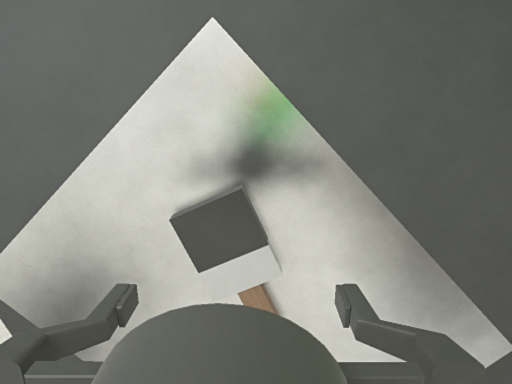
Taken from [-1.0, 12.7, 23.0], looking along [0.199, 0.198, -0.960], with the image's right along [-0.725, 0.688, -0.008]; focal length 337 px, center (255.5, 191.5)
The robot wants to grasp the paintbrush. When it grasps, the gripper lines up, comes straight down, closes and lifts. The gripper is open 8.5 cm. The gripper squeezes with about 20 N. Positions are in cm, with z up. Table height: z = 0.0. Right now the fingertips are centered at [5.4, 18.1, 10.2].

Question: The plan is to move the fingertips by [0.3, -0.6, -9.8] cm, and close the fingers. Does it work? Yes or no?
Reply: No
